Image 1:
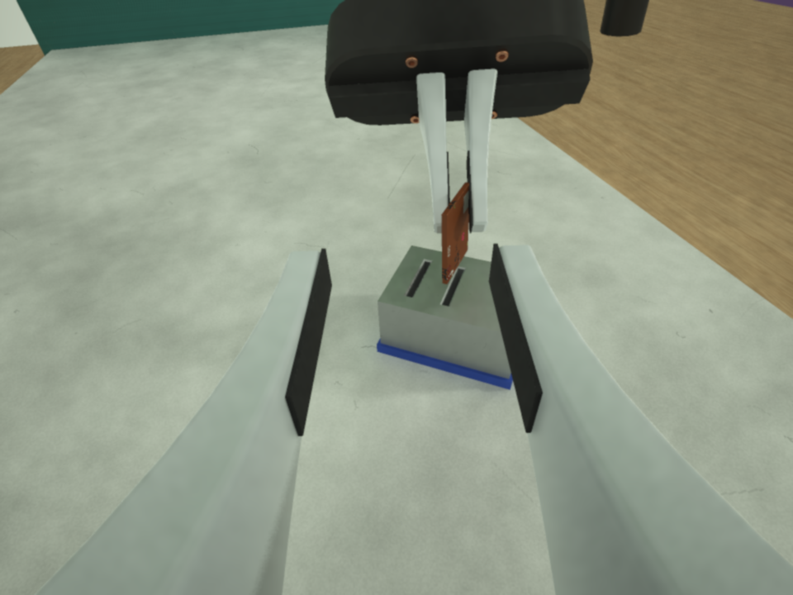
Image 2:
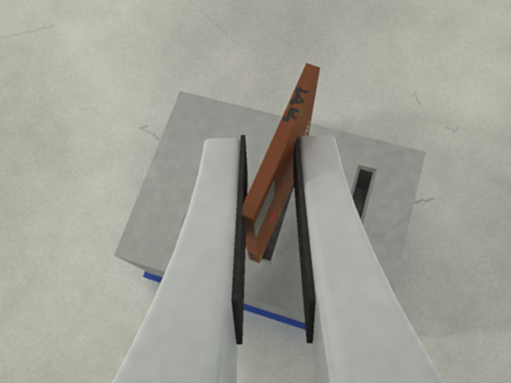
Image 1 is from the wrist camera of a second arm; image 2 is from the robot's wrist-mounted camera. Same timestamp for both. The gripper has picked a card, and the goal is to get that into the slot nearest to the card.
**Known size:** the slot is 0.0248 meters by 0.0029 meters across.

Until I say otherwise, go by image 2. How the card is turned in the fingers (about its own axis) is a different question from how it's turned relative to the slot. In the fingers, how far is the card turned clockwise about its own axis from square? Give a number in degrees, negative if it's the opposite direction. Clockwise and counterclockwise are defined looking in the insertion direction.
24
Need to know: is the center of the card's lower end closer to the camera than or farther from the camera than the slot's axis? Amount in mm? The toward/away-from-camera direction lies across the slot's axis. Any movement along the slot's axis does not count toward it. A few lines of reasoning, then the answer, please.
Image 2: leading end at [278, 205], slot at [281, 203]
Image 1: leading end at [455, 266], slot at [453, 285]
Let g be the gap along the axis, d the offset away from image 2's camera, and s the offset to the right in image 2
s ≈ -0.7 mm
In image 2 it looks -0.3 mm out along the axis: 0.28 g + 0.96 d + 0.01 s = -0.3
In image 1 it looks 7.9 mm out along the axis: 0.76 g - 0.64 d - 0.13 s = 7.9
Solving: g = 8.0 mm, d = -2.7 mm
=> 2.7 mm closer
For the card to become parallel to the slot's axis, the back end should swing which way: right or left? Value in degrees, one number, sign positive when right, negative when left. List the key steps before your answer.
Leading end at [278, 205]
30 mm back along its center line: [281, 143]
If it were straight, that would be at [269, 144]
The difference has a component of 12.1 px right
At about 7.31 px/mm, that's 12.1 / 7.31 = 1.7 mm
Its back end leans asin(1.7 / 30) = 3° that way, so its leading end points left
=> -3
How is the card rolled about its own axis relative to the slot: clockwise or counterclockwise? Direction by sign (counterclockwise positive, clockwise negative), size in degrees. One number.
-5
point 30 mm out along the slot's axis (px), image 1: [458, 224]
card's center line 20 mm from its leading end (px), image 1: [456, 225]
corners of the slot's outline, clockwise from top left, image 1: [458, 267], [464, 268], [448, 305], [441, 303]
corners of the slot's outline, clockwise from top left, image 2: [291, 149], [303, 153], [270, 260], [257, 256]
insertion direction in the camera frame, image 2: [0.09, 0.31, 0.95]
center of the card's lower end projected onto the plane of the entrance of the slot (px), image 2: [279, 215]
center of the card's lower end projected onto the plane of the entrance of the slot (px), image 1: [454, 281]
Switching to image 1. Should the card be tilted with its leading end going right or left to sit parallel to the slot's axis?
left
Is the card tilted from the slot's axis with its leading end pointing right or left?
right
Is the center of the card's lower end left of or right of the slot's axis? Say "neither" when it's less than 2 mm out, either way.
neither
